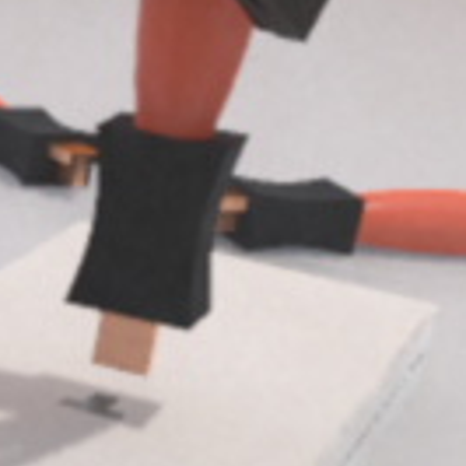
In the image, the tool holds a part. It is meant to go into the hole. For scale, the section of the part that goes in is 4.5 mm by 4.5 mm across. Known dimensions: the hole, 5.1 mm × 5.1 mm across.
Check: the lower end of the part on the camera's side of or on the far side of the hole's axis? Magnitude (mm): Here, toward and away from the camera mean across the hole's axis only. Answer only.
far side, 1 mm
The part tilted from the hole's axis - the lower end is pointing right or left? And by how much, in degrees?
right, 1°
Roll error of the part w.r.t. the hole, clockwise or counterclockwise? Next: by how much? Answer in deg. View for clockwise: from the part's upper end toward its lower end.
Can't tell exactly from this view: somewhere between 17° clockwise and 11° counterclockwise. I'd look again from closer, or from another side.
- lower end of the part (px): [126, 363]
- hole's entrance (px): [97, 403]
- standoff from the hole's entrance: 3 mm
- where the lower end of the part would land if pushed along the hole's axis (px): [117, 402]
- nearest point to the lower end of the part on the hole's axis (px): [106, 364]
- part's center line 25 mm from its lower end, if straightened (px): [195, 46]
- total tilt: 1°
